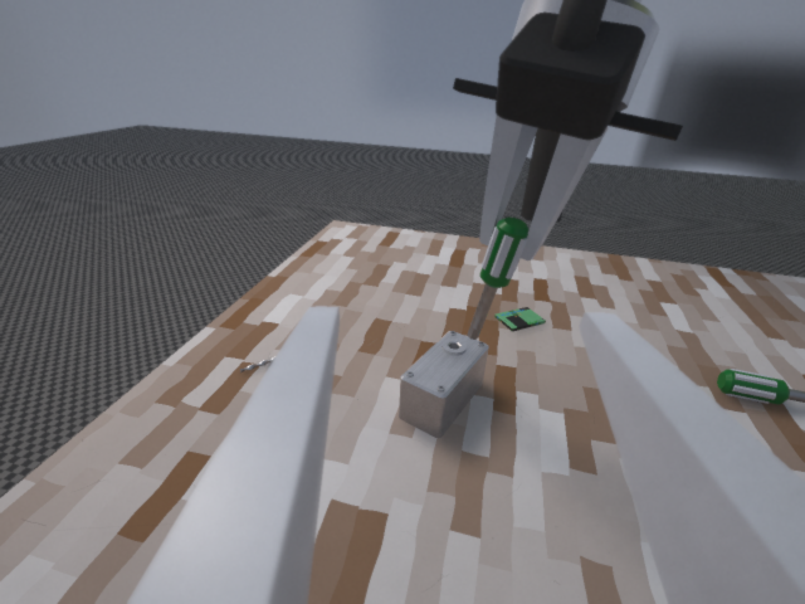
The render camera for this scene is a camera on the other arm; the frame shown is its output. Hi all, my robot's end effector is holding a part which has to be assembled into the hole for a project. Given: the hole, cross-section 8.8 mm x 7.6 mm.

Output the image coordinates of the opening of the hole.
[454, 345]
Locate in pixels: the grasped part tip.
[472, 336]
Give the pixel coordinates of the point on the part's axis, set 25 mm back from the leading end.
[482, 308]
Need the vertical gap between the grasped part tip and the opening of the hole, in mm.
14.1
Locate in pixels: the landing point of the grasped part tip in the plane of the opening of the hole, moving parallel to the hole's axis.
[470, 352]
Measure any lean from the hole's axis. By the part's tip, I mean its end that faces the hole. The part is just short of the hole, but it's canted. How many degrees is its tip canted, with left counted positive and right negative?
+9°
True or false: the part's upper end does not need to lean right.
true
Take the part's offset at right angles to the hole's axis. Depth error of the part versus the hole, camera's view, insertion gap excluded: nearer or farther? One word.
nearer
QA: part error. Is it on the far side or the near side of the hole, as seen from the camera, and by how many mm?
Near side, 6.2 mm
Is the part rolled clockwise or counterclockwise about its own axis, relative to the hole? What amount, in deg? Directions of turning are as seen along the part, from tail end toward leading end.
Unclear from this view: somewhere between 12° clockwise and 33° counterclockwise. A closer look or another angle would help.
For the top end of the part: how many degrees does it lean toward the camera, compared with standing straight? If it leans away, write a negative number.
+6°
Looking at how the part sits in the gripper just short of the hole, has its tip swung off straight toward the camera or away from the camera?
Its tip has swung 6° away from the camera.
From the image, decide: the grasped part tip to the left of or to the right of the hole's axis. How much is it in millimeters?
12.0 mm right
